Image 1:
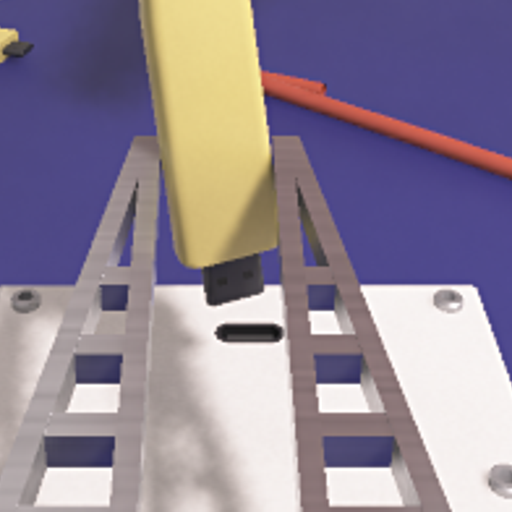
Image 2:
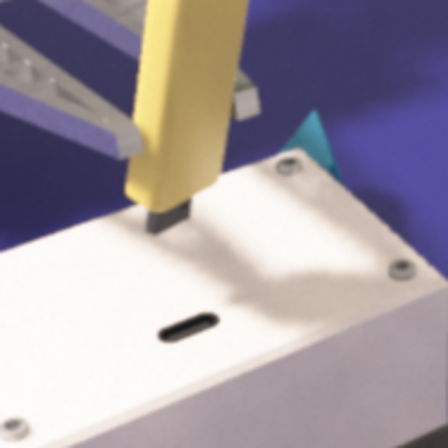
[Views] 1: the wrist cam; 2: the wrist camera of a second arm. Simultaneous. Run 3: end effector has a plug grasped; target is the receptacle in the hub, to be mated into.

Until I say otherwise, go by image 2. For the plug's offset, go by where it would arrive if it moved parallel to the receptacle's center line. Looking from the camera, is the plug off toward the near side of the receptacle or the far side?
Far side
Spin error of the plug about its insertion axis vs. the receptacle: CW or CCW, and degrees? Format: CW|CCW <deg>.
CCW 16.0
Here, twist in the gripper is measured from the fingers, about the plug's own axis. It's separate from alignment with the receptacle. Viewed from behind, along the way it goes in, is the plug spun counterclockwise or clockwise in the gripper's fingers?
counterclockwise
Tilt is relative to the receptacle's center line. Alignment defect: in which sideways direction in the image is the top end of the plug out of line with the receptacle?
Right
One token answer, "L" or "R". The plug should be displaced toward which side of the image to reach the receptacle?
R
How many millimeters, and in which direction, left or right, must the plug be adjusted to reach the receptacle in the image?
2 mm, right
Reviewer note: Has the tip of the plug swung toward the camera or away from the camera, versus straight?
The tip has swung 4.5° away from the camera.
